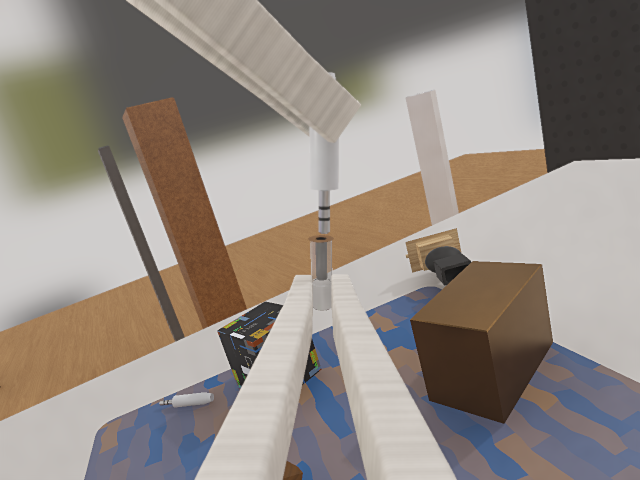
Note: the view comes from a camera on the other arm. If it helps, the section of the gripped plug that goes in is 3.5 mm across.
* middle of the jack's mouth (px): (321, 238)
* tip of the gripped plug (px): (324, 233)
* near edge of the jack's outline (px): (321, 240)
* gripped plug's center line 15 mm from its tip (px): (324, 185)
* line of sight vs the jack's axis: 74°
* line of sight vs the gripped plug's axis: 76°
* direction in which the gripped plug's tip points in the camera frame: [0.00, 0.97, 0.25]
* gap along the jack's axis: 3.9 mm
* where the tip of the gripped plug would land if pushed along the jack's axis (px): (324, 245)

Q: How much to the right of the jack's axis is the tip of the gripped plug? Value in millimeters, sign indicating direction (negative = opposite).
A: 1.0

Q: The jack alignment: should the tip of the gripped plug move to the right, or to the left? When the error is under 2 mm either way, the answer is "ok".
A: ok

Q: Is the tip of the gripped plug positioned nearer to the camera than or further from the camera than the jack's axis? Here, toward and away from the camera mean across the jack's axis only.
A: nearer

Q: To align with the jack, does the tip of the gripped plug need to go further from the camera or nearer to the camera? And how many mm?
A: further, 7.3 mm
